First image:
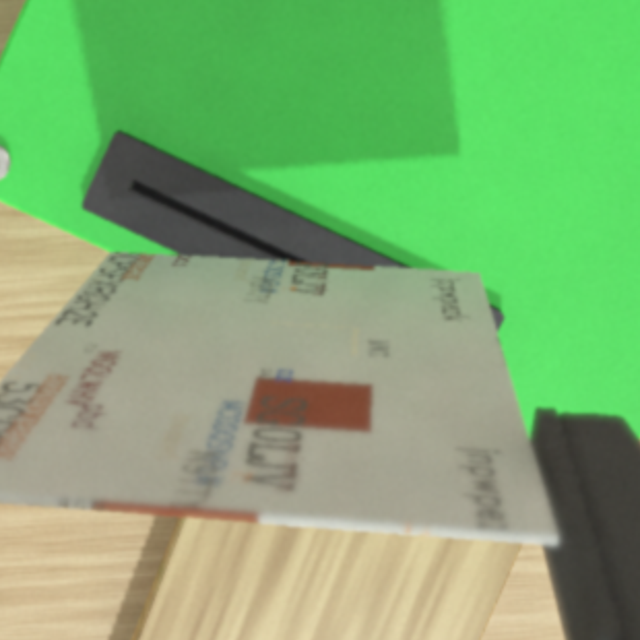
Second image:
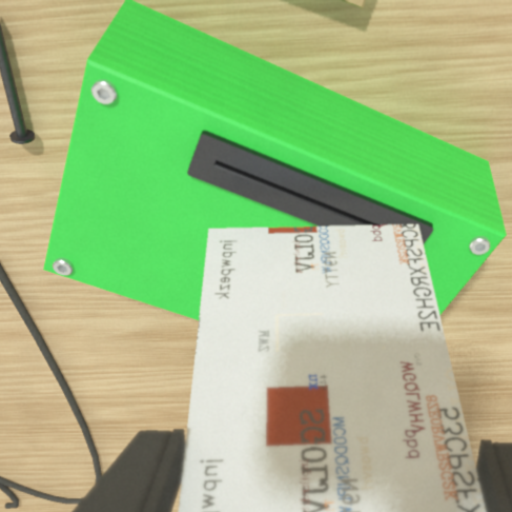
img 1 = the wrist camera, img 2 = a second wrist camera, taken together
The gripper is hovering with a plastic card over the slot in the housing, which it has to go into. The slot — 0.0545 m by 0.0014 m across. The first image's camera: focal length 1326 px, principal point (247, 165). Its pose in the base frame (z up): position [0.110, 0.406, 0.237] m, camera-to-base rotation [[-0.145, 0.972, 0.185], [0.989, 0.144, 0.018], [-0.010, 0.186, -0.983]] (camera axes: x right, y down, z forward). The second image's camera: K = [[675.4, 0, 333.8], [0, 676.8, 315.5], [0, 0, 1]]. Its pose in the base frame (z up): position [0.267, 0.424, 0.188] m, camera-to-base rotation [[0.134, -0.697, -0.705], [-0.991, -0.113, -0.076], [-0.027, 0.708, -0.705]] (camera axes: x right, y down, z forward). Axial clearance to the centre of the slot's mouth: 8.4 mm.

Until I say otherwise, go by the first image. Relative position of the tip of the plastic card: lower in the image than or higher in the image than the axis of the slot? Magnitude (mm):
1.8 mm higher
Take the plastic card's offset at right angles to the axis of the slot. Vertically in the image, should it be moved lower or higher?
Lower
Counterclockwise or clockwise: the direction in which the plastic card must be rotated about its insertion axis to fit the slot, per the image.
clockwise
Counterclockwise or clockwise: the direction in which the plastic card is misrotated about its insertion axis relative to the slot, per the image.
counterclockwise
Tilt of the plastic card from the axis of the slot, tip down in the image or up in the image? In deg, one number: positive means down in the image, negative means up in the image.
1
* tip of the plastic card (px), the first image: (292, 264)
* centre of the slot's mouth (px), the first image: (294, 261)
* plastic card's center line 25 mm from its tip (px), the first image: (280, 311)
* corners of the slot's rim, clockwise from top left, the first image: (140, 184), (449, 329), (445, 337), (136, 192)
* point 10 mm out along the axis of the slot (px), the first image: (296, 279)
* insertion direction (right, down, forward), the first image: [0.01, -0.19, 0.98]
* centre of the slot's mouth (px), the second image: (314, 202)
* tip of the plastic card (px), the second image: (314, 227)
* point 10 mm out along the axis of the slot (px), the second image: (312, 225)
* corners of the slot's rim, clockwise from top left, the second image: (220, 162), (402, 235), (399, 238), (218, 167)
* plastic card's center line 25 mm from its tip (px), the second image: (318, 294)
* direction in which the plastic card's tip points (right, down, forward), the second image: [-0.06, -0.72, 0.69]
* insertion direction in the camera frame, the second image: [0.03, -0.71, 0.71]
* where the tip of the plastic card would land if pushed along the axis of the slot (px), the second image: (315, 208)
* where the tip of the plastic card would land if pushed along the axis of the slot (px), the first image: (291, 250)
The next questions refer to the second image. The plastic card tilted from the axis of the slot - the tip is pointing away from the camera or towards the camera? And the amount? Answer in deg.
0 degrees
